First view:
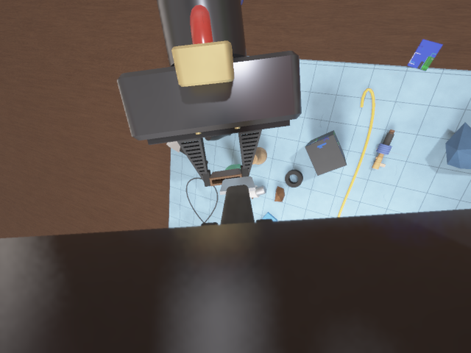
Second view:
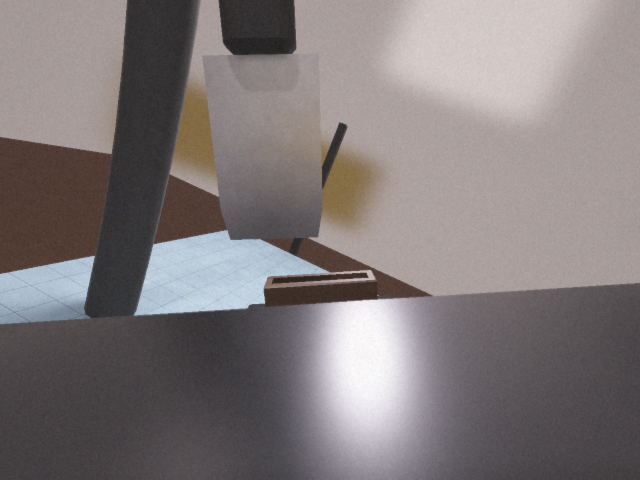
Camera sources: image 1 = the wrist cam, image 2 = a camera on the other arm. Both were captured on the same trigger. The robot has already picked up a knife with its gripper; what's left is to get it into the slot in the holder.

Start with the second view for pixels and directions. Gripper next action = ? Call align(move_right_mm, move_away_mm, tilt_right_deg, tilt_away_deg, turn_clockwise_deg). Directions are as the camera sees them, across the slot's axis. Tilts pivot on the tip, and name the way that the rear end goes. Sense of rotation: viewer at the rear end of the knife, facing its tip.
align(11.4, 2.2, -2, 0, -1)
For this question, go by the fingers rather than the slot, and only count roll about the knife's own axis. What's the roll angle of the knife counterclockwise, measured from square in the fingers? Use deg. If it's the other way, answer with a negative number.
4
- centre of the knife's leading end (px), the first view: [237, 178]
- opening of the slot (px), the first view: [226, 180]
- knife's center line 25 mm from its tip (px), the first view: [237, 185]
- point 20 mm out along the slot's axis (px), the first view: [225, 185]
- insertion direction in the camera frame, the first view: [-0.03, -0.21, 0.98]
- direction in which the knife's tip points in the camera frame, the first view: [-0.01, -0.22, 0.97]
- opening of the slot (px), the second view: [320, 277]
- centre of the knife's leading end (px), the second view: [274, 238]
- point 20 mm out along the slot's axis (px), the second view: [316, 208]
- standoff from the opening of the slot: 13.3 mm
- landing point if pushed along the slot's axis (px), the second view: [279, 284]
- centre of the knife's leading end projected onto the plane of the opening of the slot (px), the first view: [237, 175]
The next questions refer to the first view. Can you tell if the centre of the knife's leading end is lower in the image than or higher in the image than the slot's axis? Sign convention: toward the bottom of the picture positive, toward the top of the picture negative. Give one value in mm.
-4.5
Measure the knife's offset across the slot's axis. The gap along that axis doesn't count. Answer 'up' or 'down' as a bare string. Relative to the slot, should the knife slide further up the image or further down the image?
down
